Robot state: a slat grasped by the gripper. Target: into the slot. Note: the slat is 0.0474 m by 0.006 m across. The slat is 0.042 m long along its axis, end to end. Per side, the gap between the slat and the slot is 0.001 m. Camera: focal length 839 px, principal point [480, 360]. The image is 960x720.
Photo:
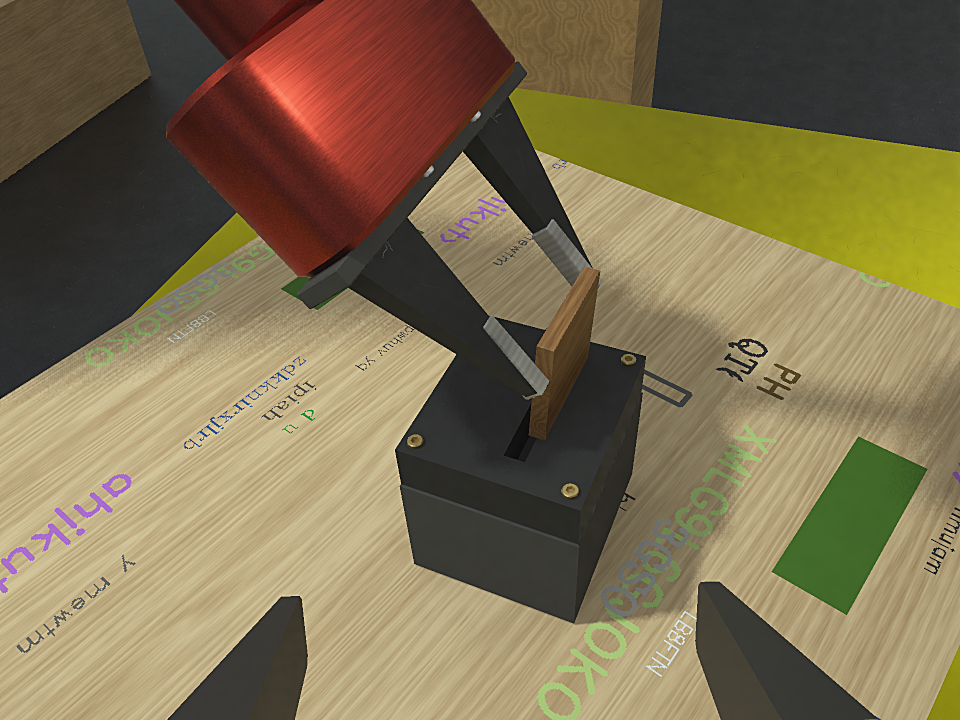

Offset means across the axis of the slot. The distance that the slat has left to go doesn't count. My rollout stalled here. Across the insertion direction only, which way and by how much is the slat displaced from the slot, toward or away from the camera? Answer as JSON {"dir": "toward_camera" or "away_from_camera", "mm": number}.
{"dir": "away_from_camera", "mm": 5.8}
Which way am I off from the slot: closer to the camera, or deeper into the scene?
Deeper into the scene.
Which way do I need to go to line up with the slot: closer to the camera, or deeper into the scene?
Closer to the camera.
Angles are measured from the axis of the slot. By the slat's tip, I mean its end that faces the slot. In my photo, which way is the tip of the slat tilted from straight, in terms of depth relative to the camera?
Toward the camera
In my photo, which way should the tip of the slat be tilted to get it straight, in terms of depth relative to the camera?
Away from the camera
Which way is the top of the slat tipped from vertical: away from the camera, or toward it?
away
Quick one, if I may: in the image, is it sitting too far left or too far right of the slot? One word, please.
right
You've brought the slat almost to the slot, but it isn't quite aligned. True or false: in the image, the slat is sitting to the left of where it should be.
False
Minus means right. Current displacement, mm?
-7.3 mm
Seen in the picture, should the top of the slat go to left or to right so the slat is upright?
left
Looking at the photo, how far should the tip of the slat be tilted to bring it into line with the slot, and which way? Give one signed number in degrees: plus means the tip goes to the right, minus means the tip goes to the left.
4°
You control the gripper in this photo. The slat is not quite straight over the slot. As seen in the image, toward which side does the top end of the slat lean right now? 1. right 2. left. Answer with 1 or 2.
1
